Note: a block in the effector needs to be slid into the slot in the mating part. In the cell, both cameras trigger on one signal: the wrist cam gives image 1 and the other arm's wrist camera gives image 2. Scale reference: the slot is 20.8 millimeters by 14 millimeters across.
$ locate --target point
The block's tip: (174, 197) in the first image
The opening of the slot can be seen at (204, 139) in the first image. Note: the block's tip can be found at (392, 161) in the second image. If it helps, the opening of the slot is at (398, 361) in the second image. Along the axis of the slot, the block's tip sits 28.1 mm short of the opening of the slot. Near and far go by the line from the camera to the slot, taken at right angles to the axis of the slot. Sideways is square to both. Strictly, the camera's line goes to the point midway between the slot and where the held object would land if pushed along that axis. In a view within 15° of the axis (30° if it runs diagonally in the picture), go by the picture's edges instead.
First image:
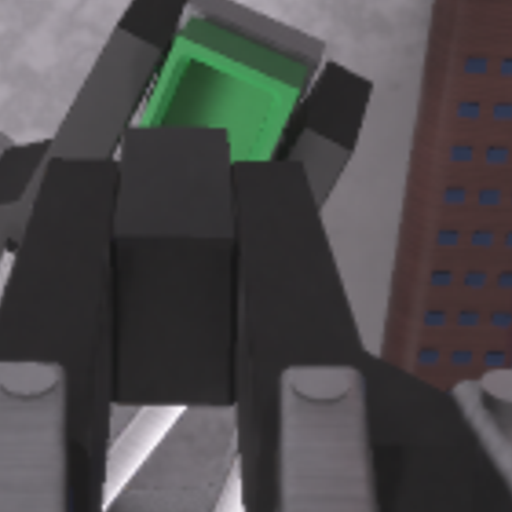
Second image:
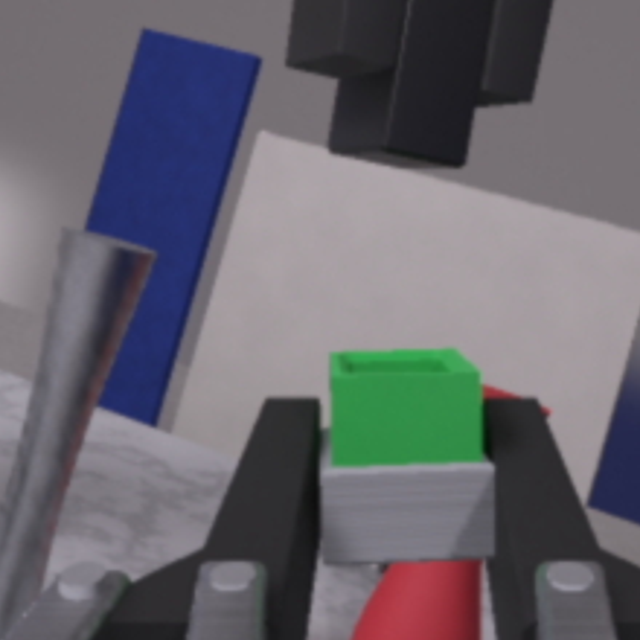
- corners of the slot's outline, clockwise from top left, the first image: (187, 58), (275, 98), (221, 219), (135, 179)
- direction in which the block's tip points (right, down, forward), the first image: [0.03, -0.27, 0.96]
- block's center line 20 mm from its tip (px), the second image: (416, 22)
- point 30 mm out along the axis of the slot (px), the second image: (394, 146)
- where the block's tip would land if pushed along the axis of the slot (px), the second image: (396, 358)
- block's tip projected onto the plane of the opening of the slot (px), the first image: (210, 125)
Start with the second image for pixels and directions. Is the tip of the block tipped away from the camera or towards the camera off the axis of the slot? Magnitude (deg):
towards, 2 deg
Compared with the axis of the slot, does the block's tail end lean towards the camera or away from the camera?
away
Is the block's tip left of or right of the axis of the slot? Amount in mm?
left, 0.2 mm
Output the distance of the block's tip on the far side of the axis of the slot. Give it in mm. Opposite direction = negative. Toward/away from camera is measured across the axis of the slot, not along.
2.4
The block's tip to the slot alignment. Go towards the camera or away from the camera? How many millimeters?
towards, 2.4 mm
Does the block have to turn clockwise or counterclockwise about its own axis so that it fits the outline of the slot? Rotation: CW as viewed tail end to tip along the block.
clockwise
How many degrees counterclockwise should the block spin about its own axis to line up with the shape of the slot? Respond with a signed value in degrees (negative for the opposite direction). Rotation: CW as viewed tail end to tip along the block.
-22
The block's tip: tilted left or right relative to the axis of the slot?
left
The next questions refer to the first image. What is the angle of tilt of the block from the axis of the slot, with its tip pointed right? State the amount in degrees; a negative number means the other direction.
-11
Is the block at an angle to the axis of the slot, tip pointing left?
yes
